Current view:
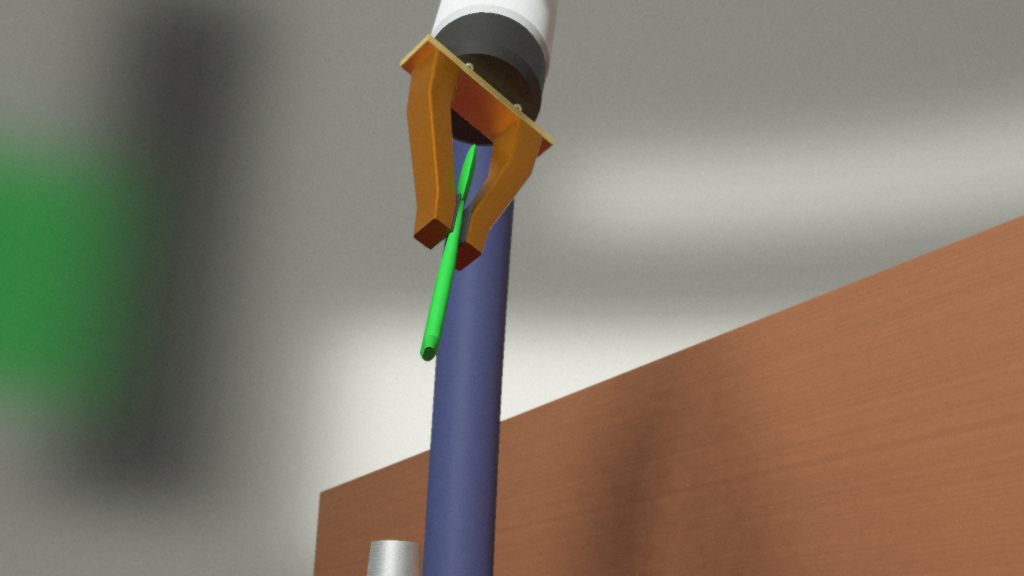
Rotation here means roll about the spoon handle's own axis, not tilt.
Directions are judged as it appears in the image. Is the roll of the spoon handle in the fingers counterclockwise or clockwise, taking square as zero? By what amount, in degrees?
28° counterclockwise
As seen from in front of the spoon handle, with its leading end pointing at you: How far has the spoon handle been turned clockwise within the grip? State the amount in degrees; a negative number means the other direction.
-28
